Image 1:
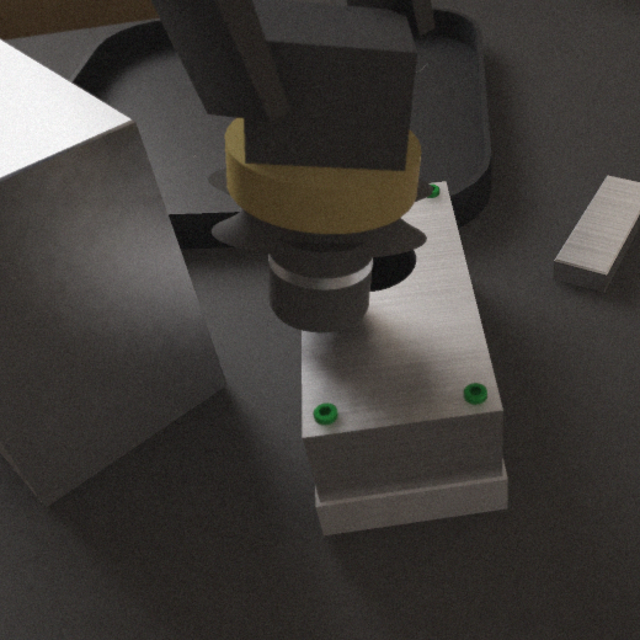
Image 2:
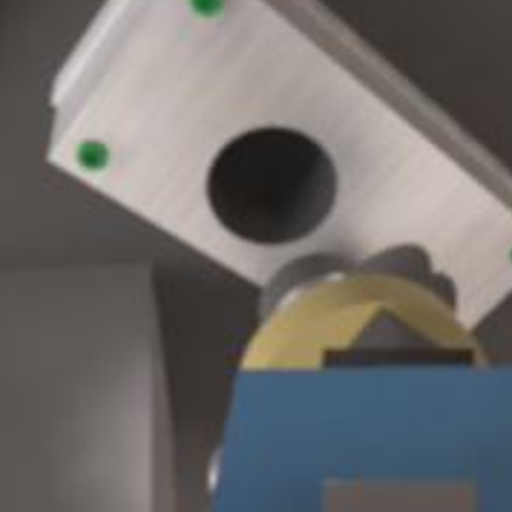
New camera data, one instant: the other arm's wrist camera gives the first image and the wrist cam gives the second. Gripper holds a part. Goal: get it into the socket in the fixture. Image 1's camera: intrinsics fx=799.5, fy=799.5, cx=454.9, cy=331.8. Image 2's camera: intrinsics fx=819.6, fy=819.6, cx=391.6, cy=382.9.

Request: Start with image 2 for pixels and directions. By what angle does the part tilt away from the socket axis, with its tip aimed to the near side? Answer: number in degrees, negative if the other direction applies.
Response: -10
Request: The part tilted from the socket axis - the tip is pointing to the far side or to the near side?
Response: far side
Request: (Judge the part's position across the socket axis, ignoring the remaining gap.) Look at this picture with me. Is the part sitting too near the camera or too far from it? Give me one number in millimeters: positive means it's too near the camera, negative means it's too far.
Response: -25.7 mm
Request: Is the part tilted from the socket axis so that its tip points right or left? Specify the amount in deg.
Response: left, 6 deg
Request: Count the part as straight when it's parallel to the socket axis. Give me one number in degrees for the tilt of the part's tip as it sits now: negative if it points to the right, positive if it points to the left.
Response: +6°
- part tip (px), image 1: (319, 303)
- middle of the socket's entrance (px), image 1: (370, 261)
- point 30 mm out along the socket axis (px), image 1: (357, 170)
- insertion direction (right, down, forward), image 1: [0.04, 0.72, 0.69]
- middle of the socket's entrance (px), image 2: (272, 188)
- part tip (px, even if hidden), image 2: (317, 305)
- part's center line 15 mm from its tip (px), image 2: (333, 337)
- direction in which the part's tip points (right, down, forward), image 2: [-0.29, -0.50, 0.82]
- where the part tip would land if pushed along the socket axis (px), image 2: (313, 289)
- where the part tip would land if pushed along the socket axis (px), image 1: (323, 320)
